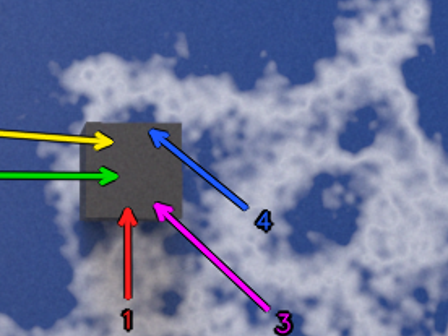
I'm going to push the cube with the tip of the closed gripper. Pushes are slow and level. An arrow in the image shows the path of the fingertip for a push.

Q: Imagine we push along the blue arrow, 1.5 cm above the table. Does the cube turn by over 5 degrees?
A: Yes
